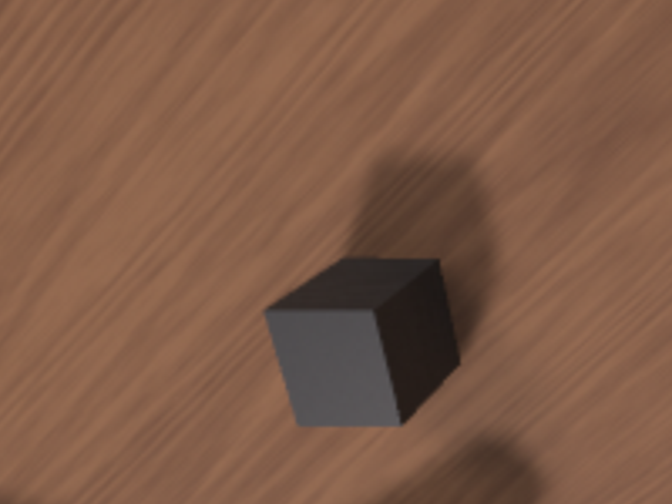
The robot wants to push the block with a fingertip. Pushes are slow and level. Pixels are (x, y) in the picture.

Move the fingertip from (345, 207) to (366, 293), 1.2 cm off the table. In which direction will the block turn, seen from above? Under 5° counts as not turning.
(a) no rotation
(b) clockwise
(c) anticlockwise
a
